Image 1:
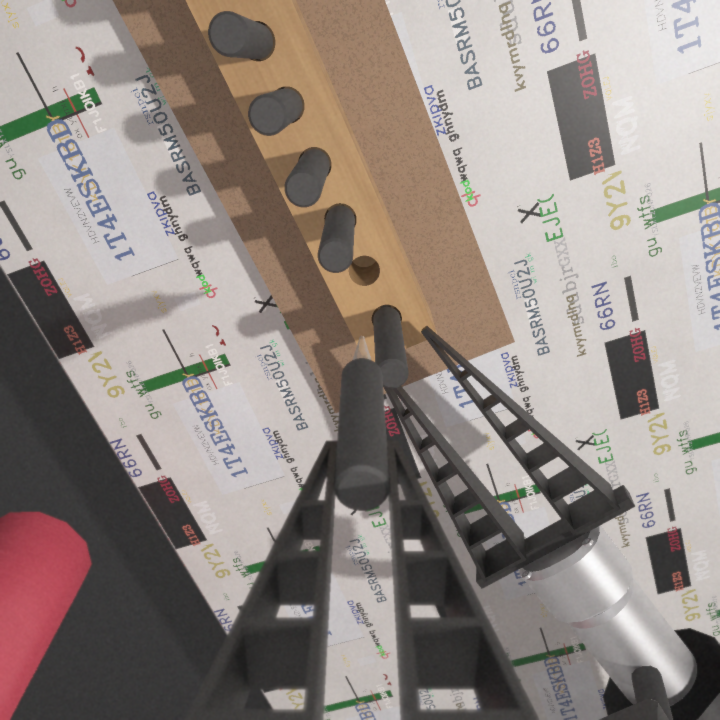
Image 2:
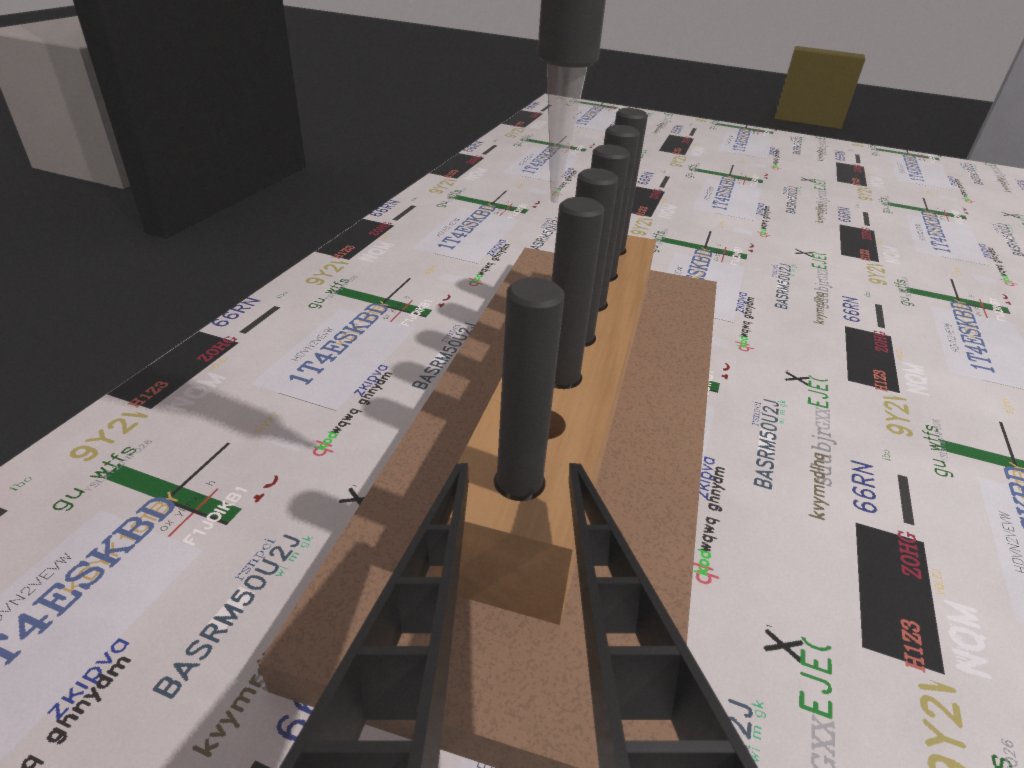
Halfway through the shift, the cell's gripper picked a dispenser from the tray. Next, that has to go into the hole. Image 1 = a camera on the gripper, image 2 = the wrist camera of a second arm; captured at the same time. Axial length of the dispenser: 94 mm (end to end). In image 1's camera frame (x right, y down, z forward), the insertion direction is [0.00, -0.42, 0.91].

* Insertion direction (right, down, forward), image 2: [-0.06, 0.79, 0.61]
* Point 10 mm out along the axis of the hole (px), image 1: (364, 277)
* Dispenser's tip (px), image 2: (554, 201)
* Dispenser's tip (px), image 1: (361, 337)
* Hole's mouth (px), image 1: (364, 270)
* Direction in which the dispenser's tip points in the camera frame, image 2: [-0.06, 0.79, 0.61]
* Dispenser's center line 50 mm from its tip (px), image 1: (361, 402)
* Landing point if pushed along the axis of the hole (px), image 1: (361, 277)
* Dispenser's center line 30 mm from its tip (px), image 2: (566, 69)
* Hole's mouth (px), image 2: (542, 423)
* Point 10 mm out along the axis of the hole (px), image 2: (545, 399)
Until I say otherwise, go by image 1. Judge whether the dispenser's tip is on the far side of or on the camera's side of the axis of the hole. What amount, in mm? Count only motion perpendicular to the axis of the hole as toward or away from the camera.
Far side, 3.5 mm
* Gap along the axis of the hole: 74.0 mm
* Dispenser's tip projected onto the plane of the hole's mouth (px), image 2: (532, 427)
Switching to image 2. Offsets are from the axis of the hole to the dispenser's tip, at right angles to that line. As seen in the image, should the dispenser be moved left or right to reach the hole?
Right
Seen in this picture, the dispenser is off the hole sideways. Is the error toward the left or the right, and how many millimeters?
Toward the left, 2.9 mm
